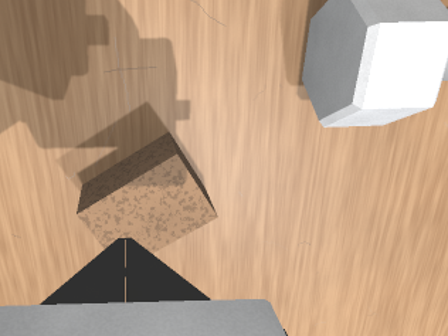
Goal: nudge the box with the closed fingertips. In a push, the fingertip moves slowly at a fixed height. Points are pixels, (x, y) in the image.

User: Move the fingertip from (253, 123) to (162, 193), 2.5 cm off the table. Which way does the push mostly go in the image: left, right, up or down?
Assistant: left

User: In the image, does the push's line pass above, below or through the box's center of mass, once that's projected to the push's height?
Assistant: Through it

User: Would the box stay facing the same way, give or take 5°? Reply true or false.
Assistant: true
